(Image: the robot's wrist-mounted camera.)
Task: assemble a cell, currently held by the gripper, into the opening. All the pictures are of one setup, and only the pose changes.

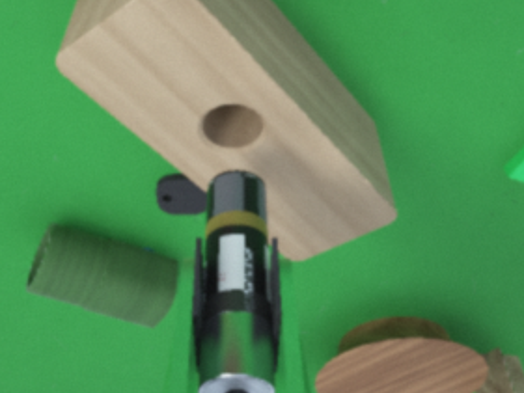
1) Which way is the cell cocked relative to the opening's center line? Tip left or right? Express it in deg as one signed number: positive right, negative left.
0
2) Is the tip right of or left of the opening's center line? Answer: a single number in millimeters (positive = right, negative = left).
1.1
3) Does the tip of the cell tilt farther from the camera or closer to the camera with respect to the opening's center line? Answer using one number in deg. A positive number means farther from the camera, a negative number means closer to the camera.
0
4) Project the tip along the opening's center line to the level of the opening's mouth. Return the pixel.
[236, 137]

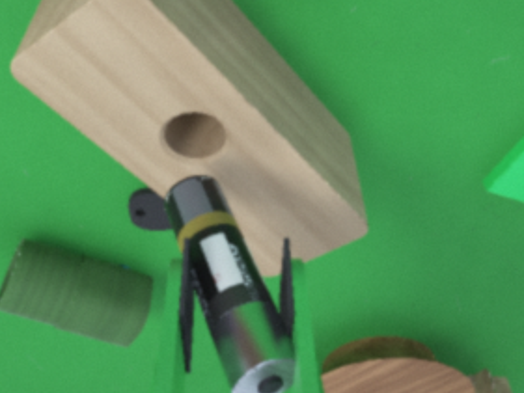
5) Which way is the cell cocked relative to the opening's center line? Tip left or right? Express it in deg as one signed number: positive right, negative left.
-19
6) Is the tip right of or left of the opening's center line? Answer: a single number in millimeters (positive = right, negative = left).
0.4
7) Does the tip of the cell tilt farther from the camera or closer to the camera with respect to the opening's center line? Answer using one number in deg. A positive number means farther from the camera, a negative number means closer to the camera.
3
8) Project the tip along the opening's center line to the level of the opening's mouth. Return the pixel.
[195, 154]

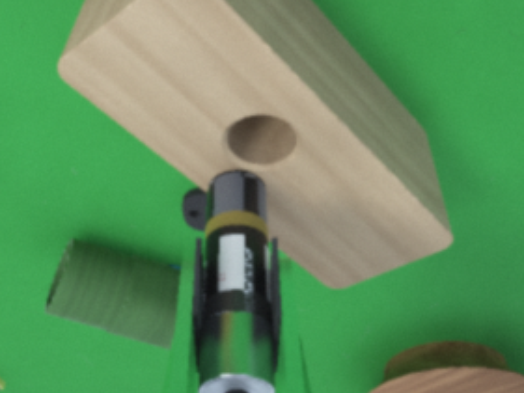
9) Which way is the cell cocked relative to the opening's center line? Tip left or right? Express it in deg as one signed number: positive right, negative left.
-3
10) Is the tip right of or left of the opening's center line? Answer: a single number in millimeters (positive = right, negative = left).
-5.4
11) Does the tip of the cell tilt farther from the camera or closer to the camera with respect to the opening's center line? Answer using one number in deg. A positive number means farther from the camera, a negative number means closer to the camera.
0
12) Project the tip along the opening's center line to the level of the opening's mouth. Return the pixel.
[236, 187]

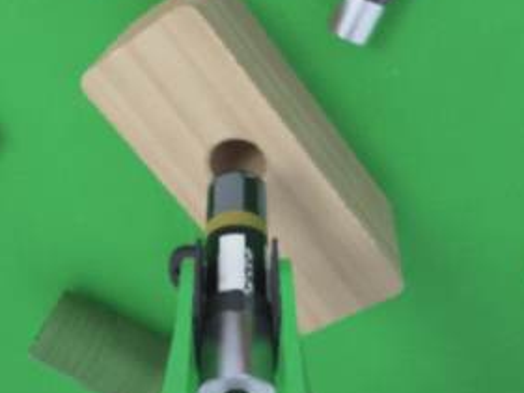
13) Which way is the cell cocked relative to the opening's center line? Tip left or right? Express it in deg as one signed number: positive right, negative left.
-10
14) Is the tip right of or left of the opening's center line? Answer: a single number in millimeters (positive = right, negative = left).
1.2
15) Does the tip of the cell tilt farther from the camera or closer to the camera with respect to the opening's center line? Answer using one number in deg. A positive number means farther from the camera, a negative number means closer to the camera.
-14
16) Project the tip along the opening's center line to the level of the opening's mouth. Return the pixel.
[245, 152]

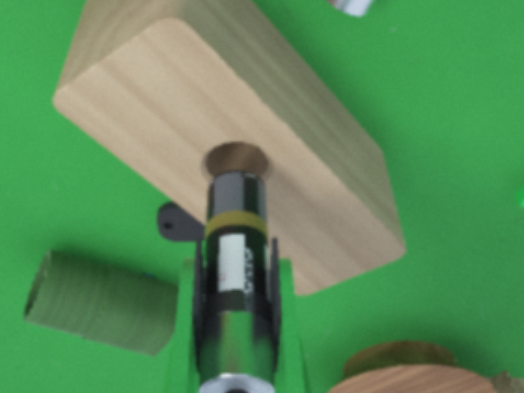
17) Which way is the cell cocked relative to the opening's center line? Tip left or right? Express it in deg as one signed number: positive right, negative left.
0
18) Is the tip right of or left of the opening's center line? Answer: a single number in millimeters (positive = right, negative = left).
0.0
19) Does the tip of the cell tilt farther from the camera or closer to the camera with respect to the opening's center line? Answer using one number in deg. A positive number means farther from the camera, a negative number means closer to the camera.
0
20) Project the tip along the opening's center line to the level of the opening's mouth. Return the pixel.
[236, 167]

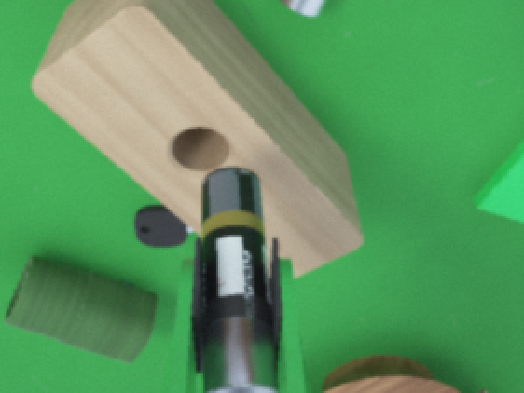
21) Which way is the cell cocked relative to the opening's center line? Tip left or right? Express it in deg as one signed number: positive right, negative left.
-3
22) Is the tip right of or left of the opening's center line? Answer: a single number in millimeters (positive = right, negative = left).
8.2
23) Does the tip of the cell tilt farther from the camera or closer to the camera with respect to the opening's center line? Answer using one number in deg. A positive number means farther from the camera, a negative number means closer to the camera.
-10
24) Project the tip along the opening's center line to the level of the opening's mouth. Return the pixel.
[231, 132]

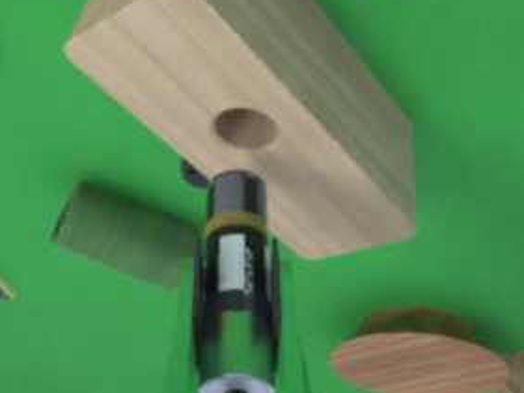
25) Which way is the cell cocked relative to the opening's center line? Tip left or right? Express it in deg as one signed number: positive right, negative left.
-8
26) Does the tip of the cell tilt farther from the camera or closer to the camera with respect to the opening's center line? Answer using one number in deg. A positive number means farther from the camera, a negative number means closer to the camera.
7
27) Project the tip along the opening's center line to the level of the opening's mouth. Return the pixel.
[244, 148]
